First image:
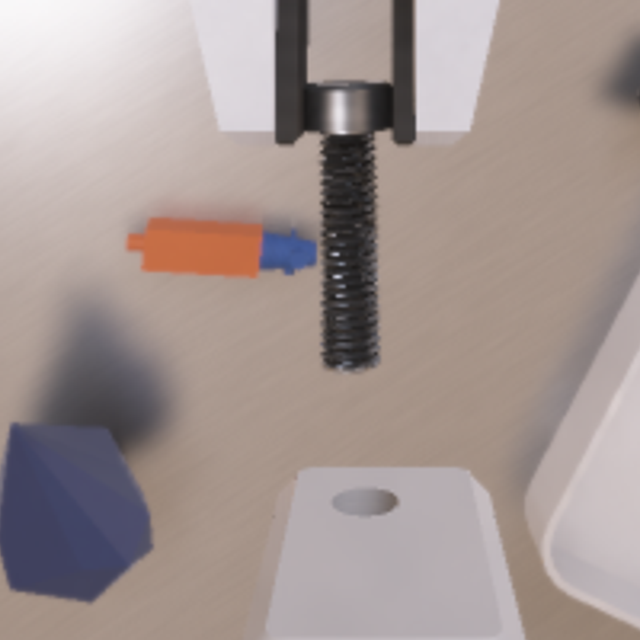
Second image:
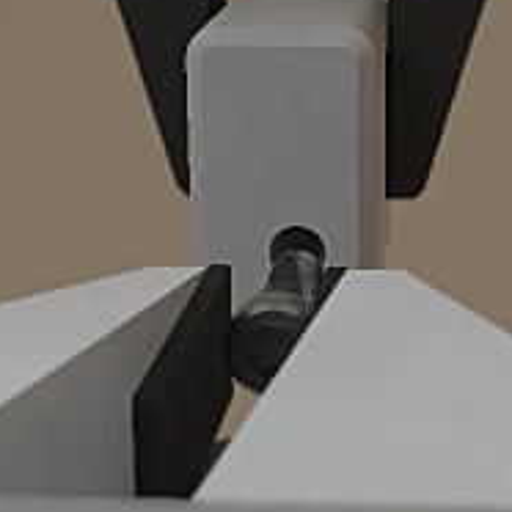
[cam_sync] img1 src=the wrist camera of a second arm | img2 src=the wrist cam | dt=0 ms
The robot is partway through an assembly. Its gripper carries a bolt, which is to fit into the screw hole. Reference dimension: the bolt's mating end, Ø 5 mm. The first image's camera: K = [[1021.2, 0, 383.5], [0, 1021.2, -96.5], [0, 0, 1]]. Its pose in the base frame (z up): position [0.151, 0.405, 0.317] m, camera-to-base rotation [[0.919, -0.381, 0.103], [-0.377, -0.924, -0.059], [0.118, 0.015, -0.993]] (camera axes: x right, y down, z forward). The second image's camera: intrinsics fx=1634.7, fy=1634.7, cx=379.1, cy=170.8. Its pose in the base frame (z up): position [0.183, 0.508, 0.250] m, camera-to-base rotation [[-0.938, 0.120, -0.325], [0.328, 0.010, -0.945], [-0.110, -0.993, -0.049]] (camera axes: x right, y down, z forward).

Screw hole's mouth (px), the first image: [365, 501]
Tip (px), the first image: [350, 364]
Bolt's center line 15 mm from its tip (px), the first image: [348, 174]
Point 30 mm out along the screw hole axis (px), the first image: [366, 121]
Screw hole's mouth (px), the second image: [297, 253]
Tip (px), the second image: [298, 276]
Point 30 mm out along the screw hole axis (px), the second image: [258, 360]
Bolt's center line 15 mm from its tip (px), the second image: [282, 324]
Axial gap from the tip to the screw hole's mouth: 10.7 mm
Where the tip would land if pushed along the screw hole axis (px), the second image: [309, 243]
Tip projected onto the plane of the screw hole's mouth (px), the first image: [350, 507]
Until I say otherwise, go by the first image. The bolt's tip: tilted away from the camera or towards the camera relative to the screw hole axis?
Away
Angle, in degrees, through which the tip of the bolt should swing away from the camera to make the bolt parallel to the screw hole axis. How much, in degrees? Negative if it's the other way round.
-2
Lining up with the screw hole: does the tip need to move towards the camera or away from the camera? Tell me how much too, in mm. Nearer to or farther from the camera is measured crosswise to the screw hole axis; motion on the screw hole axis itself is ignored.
1.0 mm away
